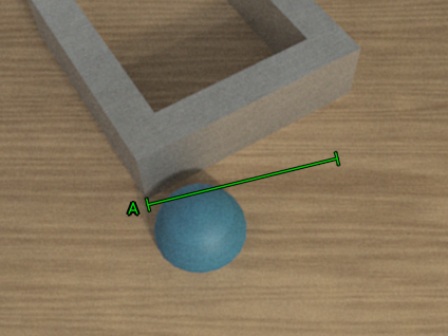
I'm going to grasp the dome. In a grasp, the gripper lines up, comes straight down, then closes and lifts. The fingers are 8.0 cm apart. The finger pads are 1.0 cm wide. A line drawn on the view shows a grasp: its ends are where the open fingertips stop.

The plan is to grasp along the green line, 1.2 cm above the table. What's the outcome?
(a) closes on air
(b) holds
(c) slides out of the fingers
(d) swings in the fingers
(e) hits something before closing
c
